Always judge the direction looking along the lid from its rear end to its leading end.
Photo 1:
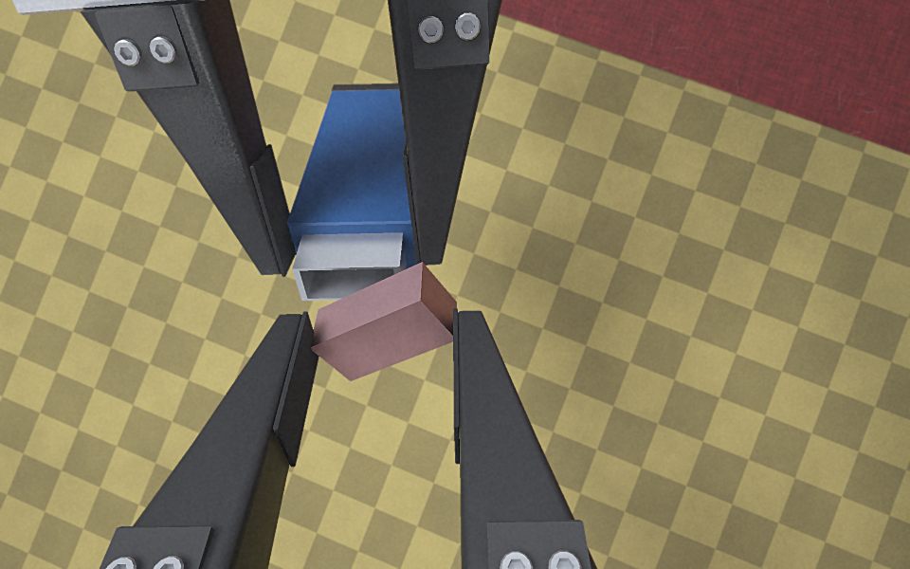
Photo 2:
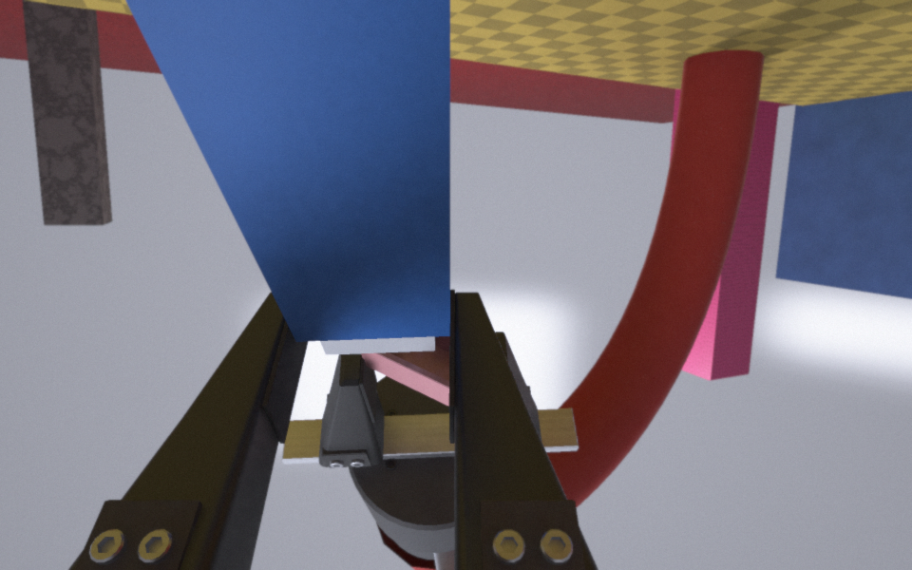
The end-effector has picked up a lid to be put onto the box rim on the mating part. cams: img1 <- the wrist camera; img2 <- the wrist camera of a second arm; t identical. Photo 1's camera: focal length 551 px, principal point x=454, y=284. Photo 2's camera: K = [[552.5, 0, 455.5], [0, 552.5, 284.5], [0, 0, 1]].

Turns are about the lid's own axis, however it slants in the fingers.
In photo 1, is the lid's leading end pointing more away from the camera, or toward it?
away
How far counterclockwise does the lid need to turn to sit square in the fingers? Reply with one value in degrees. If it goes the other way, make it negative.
-29
